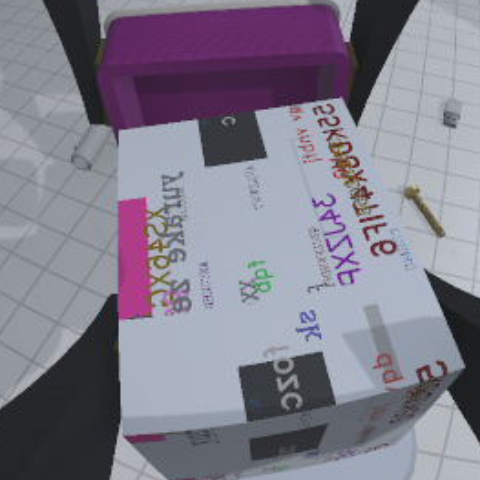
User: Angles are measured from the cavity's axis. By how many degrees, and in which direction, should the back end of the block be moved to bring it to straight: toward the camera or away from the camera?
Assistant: 7°, away from the camera

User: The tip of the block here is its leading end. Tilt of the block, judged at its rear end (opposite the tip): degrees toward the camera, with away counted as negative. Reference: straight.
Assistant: 7°

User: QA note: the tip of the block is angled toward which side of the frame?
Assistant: Left

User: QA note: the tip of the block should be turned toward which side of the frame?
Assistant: Right

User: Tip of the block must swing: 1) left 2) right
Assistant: 2

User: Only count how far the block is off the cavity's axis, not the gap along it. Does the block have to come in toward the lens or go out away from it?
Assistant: out

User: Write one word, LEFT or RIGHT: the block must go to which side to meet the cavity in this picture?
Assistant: LEFT

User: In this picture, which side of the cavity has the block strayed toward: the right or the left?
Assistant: It has strayed toward the right.
